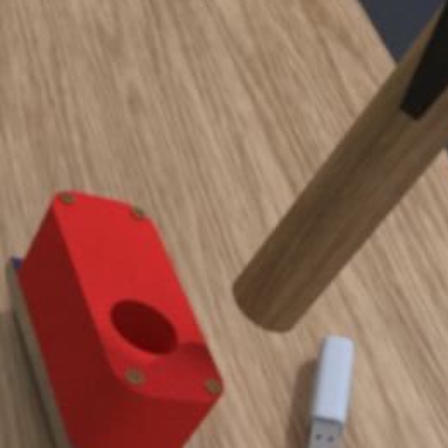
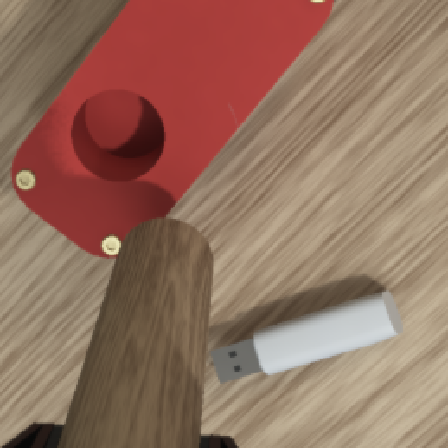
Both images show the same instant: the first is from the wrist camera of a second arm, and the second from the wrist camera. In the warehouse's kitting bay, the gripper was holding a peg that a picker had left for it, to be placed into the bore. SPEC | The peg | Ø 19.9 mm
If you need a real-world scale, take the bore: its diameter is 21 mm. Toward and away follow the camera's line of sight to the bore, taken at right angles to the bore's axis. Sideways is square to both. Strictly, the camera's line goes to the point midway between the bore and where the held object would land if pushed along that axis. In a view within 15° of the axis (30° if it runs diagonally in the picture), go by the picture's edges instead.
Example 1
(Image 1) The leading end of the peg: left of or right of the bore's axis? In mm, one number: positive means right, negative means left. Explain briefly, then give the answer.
Leading end at (261, 307), bore at (144, 327)
Gap along the axis ≈ 20.9 mm
Pushed straight in, it lands at (223, 361)
Its miss has a component of 84.5 px right
Scale that way ≈ 3.62 px/mm
Offset = 84.5 / 3.62 = 23.3 mm
=> 23.3

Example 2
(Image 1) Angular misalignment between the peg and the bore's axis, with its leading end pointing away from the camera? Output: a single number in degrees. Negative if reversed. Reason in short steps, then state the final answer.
If it were straight, the peg would be seen about 60° from end-on
It's seen about 60° from end-on
Its tail end leans 60 - 60 = 0°
=> 0

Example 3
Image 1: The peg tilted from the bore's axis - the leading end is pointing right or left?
Left

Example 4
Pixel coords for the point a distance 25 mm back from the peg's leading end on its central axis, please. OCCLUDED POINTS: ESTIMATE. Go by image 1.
(316, 238)

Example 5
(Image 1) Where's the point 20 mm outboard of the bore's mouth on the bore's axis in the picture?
(178, 272)

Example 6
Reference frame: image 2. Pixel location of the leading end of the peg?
(165, 261)

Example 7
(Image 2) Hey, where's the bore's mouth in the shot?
(117, 136)

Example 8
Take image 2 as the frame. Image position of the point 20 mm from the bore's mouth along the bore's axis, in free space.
(106, 158)

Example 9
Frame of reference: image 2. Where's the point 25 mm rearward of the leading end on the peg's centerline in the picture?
(155, 314)

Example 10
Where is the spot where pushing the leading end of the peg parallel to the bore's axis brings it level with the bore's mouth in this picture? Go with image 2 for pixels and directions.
(172, 229)
